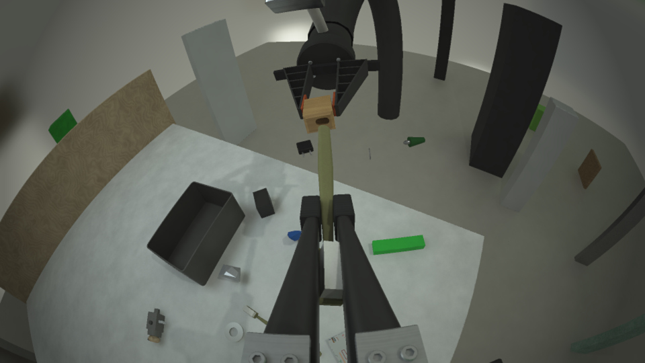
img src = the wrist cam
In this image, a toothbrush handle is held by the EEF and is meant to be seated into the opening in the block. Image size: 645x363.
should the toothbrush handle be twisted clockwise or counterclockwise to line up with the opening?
counterclockwise

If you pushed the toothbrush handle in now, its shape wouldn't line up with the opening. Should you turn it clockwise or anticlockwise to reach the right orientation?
Turn it anticlockwise.

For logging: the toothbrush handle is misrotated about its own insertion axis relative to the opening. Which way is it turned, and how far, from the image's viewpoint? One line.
clockwise 23 degrees

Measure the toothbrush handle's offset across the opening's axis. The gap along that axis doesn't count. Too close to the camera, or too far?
Too far.

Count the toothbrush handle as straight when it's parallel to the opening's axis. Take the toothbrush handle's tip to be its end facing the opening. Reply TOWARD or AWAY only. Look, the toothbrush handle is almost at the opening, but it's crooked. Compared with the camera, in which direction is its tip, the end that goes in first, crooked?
AWAY

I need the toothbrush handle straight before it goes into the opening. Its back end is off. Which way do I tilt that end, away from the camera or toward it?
Away from the camera.

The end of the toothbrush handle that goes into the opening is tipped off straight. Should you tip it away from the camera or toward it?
toward

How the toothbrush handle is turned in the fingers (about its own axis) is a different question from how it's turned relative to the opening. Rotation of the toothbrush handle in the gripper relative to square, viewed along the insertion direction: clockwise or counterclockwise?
Clockwise

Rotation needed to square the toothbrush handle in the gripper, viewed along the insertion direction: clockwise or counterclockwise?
Counterclockwise
